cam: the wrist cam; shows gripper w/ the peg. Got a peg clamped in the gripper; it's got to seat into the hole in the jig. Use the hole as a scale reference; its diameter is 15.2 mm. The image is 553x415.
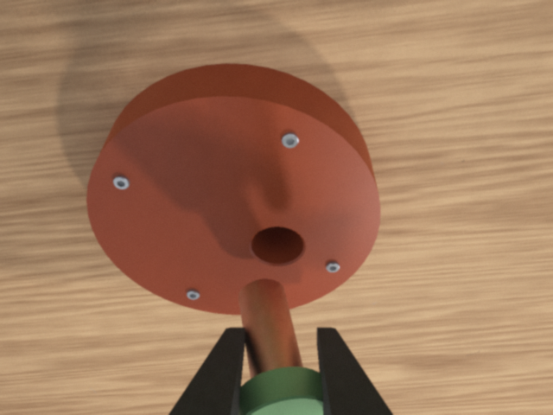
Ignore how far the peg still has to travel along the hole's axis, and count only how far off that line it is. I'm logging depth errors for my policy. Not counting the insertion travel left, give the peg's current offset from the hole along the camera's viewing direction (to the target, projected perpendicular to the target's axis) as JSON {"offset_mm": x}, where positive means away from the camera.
{"offset_mm": 8}
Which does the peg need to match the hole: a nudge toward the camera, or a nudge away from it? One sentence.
It needs a nudge toward the camera.
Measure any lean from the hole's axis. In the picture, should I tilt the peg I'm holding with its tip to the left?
No
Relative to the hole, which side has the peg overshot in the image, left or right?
Left
